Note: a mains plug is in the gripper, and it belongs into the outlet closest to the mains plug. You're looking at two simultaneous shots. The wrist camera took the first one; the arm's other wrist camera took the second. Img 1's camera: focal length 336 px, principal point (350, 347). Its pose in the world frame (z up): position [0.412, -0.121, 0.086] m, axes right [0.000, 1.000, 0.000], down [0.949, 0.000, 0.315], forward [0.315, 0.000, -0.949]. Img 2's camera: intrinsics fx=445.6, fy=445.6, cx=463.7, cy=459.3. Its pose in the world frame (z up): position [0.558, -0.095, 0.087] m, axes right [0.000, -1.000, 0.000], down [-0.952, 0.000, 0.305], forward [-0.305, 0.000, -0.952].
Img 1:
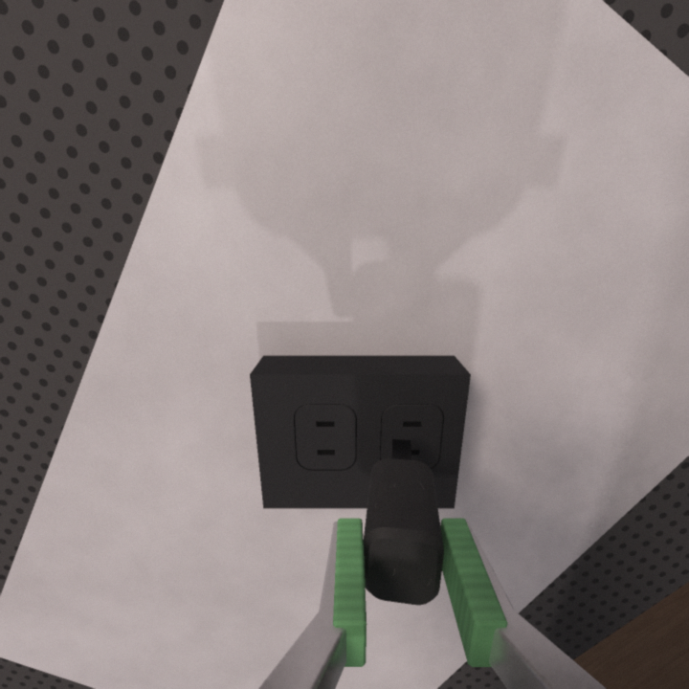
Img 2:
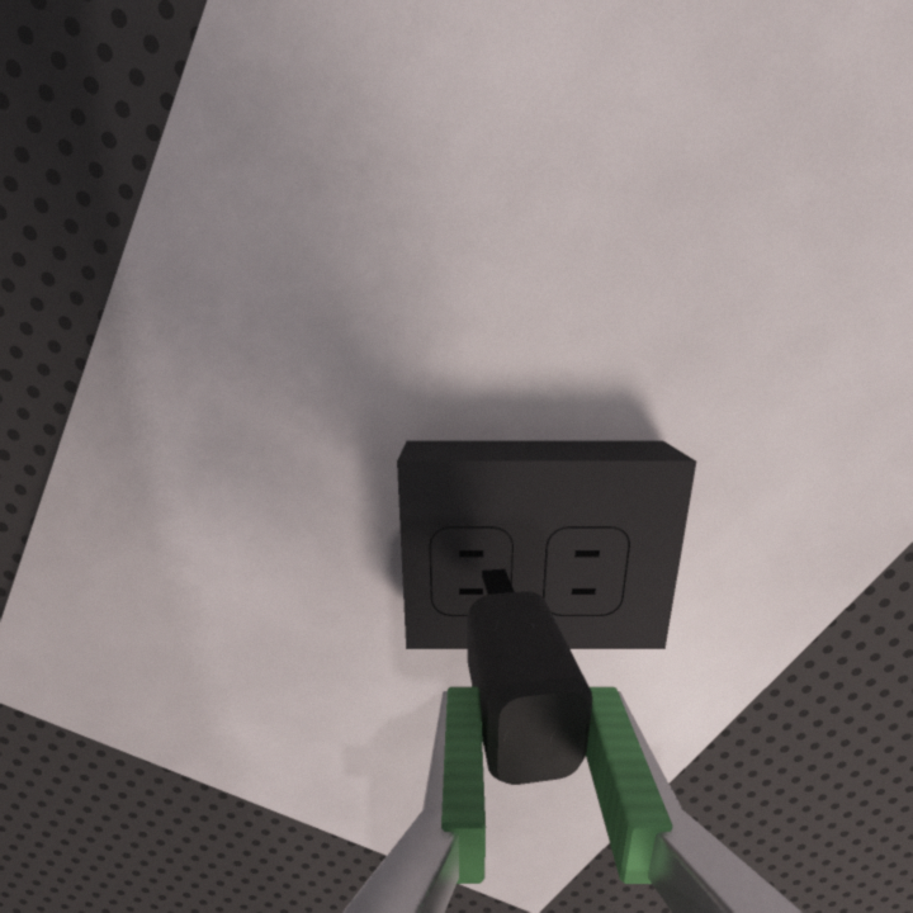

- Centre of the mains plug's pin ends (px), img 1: (400, 455)
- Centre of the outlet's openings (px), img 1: (411, 438)
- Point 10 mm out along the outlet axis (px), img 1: (416, 454)
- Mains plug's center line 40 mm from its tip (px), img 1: (401, 554)
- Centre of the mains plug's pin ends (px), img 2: (492, 591)
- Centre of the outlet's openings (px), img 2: (471, 572)
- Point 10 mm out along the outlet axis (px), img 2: (471, 593)
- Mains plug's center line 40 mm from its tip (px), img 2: (534, 716)
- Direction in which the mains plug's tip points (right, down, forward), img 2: [-0.13, -0.30, 0.94]
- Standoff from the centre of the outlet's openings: 10.2 mm
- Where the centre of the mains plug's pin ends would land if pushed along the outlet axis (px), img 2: (490, 571)
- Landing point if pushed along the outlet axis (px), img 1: (396, 439)
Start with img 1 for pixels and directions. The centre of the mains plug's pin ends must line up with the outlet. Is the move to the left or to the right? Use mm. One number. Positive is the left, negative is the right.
-5.6
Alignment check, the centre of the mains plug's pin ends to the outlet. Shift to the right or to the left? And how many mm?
Right, 5.6 mm
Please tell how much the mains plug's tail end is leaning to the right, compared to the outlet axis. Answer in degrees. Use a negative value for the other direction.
-7
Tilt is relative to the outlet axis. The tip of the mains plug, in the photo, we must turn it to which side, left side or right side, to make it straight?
left
